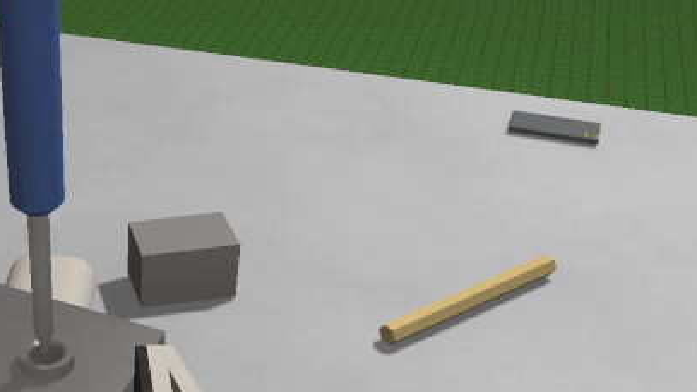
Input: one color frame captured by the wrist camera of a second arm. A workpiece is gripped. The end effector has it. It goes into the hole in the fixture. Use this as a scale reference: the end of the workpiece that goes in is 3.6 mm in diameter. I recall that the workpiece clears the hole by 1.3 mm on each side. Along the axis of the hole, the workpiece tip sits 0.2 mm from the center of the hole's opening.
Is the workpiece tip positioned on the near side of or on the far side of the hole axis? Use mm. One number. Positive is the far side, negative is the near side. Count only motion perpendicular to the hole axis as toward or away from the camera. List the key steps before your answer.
Tip at (44, 353), hole at (45, 351)
Gap along the axis ≈ 0.2 mm
Pushed straight in, it lands at (44, 354)
Its miss has a component of 3.0 px to the near side
Scale that way ≈ 3.52 px/mm
Offset = 3.0 / 3.52 = 0.9 mm
Final answer: -0.9

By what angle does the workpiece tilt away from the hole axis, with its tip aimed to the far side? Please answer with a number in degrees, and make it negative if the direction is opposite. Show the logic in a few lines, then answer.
If it were straight, the workpiece would be seen about 51° from end-on
It's seen about 51° from end-on
Its top leans 51 - 51 = 0°
Final answer: 0

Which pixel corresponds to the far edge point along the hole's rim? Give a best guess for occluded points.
(45, 340)

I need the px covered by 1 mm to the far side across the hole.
3.5

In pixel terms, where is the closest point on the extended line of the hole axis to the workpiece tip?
(45, 350)
